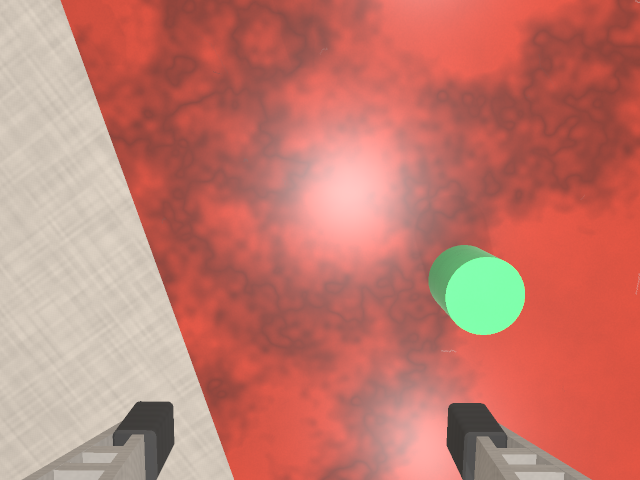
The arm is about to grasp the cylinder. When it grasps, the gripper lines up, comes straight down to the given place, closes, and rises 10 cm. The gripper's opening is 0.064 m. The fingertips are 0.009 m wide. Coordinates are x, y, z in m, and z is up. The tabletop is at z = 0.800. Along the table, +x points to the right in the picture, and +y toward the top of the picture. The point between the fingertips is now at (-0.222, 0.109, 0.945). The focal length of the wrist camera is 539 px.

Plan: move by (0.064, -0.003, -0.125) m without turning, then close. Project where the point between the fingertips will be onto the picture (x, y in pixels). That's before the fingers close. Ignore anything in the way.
(449, 302)

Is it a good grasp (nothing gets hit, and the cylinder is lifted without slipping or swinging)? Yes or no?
Yes

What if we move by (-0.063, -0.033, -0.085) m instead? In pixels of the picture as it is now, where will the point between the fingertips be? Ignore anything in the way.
(153, 402)

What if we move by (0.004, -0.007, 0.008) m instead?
(330, 473)

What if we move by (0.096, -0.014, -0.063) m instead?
(581, 375)

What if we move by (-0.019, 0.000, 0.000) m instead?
(228, 425)
